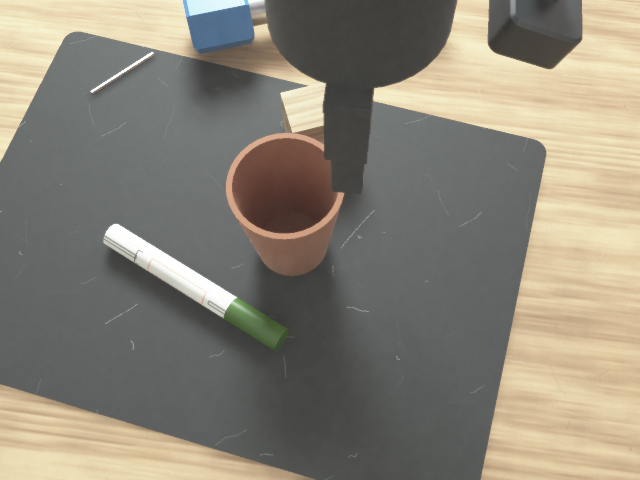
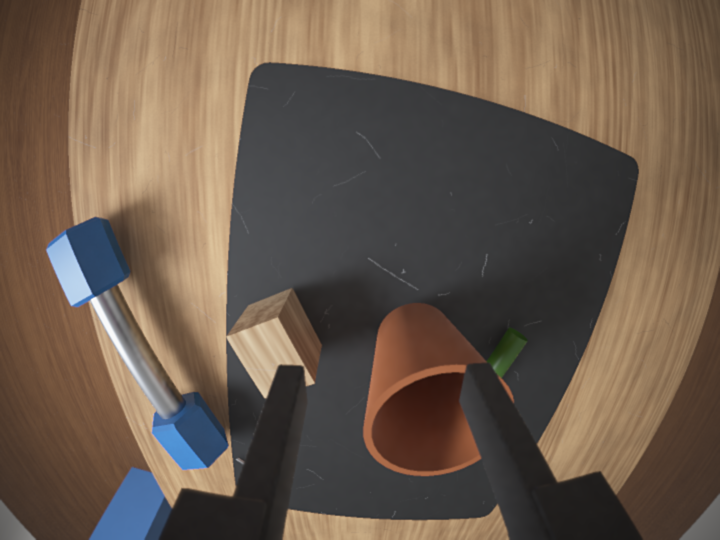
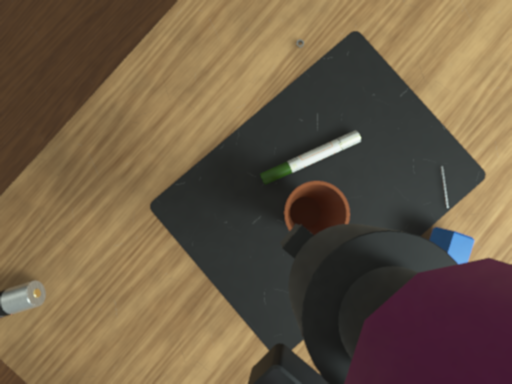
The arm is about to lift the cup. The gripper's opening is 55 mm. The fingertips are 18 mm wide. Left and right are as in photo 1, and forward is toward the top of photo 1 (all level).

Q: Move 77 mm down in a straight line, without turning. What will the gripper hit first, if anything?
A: The cup
